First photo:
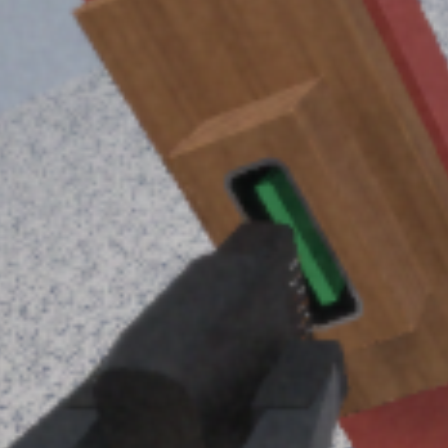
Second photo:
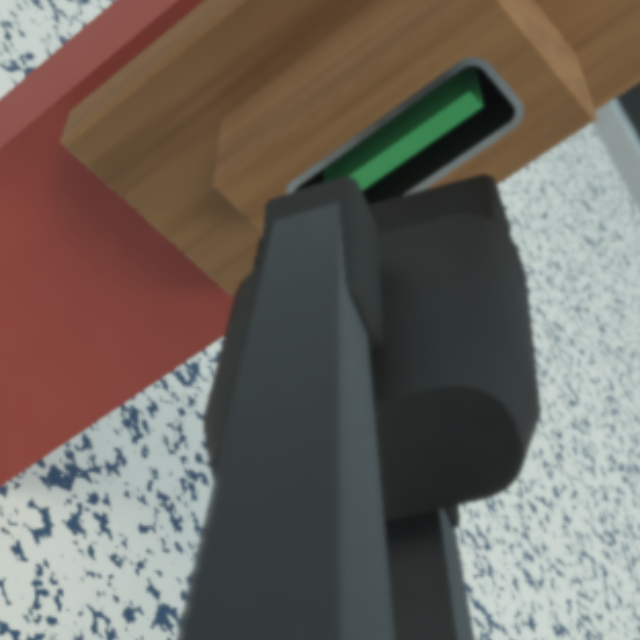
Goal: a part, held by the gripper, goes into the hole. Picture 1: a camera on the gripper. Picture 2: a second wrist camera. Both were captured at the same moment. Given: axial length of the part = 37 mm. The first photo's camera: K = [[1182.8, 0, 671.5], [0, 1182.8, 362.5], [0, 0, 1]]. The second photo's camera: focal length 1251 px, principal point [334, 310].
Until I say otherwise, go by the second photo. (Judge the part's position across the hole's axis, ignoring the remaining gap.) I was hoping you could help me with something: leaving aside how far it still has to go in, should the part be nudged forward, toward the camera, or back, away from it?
forward
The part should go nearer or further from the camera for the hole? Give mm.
Nearer, 2 mm.
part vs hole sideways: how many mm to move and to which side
3 mm, right
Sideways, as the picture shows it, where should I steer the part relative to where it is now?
Further right
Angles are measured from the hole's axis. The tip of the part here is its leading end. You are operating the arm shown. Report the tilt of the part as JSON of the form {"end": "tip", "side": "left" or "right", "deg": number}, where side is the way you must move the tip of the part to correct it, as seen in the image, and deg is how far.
{"end": "tip", "side": "left", "deg": 4}
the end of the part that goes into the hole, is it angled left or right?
right
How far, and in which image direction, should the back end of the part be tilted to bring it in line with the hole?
4° to the right
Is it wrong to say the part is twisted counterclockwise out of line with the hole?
Yes
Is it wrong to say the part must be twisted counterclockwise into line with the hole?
No
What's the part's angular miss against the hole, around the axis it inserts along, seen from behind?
20 degrees clockwise
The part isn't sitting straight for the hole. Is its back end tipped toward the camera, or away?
Toward
